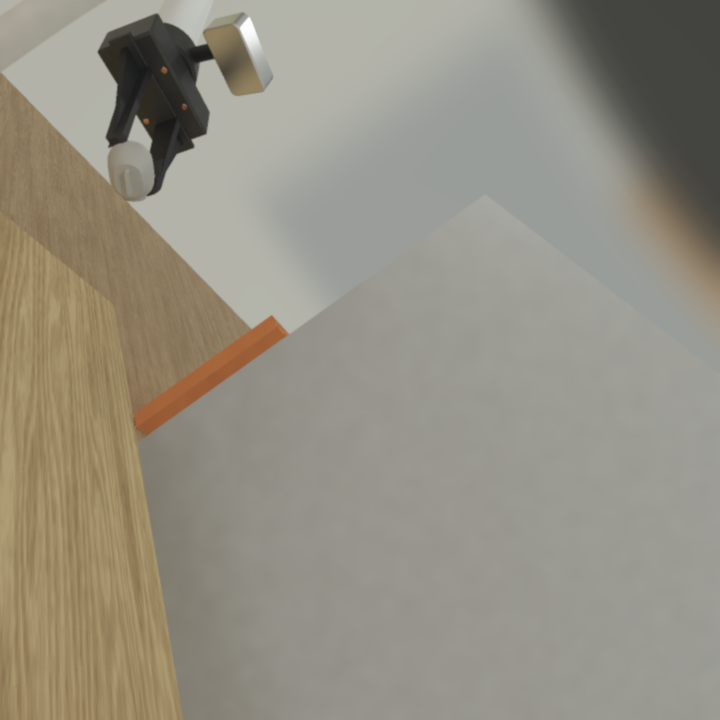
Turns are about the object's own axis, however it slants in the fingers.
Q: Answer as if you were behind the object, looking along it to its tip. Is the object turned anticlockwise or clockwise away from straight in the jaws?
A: anticlockwise

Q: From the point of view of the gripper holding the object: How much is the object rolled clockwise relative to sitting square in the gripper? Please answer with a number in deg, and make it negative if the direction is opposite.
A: -26
